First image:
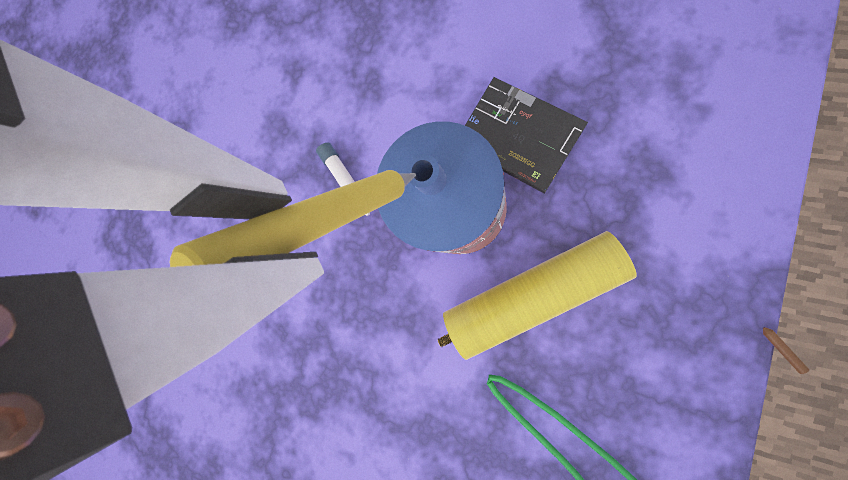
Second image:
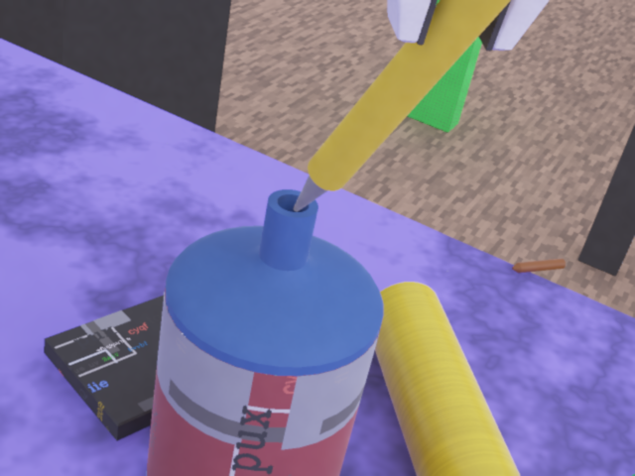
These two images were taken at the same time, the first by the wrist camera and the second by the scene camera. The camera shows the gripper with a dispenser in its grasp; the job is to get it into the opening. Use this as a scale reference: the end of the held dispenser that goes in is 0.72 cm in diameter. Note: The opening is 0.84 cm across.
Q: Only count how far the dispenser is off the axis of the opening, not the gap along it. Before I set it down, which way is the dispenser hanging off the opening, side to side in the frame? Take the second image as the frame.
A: Right
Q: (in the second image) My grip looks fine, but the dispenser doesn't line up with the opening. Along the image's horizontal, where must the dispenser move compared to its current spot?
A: To the left of it.
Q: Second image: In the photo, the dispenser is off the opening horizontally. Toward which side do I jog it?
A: The left side
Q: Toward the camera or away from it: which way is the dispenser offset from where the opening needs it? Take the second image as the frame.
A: Toward
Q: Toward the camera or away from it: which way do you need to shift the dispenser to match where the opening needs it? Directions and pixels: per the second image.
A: Away
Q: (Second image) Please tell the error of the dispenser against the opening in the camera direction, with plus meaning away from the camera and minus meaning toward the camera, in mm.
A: -3.3 mm
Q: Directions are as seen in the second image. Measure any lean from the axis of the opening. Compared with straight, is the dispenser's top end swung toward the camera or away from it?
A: The top end is swung toward the camera.
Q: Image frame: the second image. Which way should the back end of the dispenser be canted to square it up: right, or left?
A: It should be canted left.
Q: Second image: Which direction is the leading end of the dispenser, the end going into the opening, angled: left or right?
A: left
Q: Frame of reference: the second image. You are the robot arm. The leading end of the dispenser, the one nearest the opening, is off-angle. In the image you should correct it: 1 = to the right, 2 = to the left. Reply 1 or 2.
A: 1
